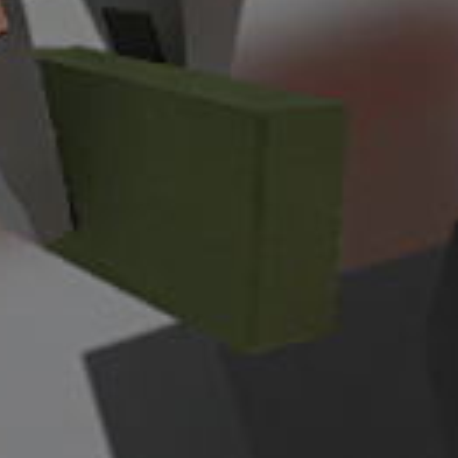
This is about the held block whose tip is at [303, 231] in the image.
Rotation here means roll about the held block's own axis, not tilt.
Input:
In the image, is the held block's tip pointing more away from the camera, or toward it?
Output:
toward
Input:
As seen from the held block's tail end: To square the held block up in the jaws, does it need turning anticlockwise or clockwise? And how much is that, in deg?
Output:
22° clockwise
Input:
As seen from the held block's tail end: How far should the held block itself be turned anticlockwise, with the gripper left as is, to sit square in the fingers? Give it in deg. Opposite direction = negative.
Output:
-22
